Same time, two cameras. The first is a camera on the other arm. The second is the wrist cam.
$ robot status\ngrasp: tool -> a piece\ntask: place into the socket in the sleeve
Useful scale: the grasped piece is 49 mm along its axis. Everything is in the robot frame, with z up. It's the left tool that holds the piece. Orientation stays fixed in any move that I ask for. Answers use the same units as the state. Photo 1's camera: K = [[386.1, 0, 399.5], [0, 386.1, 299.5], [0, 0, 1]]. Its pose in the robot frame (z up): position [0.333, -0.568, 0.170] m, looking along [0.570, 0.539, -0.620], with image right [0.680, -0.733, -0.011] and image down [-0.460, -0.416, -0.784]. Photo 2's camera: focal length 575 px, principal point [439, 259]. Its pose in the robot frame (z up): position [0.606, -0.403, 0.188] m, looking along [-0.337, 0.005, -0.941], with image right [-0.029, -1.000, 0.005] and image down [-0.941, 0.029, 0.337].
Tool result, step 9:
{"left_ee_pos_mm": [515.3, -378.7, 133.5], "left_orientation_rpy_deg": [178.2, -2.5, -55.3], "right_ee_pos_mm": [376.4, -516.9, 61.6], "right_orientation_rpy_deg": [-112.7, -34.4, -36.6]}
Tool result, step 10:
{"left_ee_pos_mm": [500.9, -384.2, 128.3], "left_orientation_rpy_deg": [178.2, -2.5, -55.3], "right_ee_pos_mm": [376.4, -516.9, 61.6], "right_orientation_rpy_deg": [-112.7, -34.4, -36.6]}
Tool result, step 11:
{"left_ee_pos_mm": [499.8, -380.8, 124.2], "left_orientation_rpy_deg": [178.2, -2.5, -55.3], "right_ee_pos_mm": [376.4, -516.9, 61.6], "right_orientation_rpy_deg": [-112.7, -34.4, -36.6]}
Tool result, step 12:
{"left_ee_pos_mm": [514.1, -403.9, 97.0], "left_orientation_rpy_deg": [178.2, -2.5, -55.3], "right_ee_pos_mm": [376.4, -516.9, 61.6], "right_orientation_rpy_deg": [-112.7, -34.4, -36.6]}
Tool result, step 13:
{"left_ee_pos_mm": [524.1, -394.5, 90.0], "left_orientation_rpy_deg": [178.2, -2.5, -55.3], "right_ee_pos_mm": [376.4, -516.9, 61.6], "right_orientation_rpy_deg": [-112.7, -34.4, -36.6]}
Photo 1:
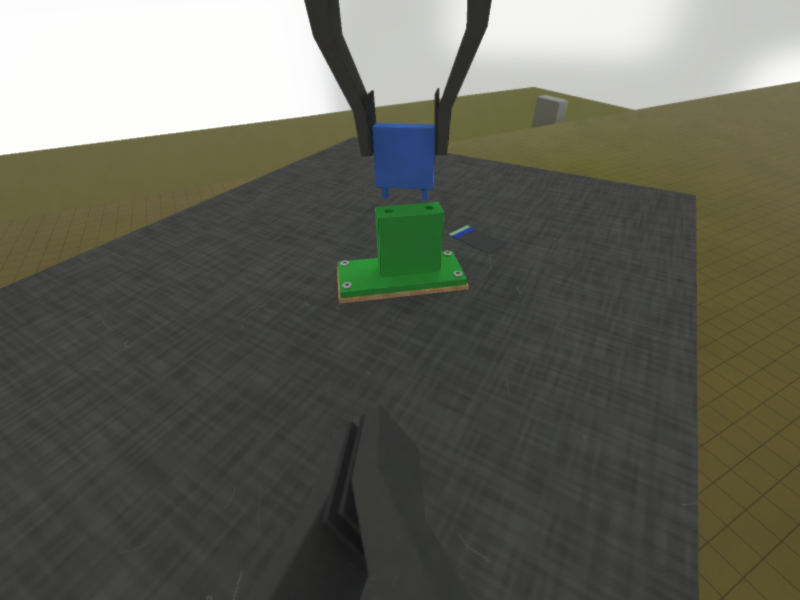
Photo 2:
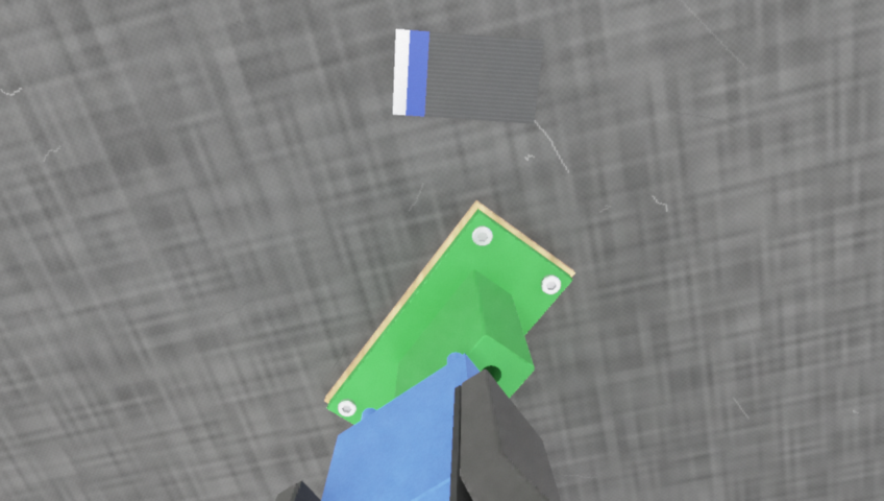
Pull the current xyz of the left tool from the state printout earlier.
[524.1, -394.5, 90.0]

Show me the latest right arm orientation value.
[-112.7, -34.4, -36.6]
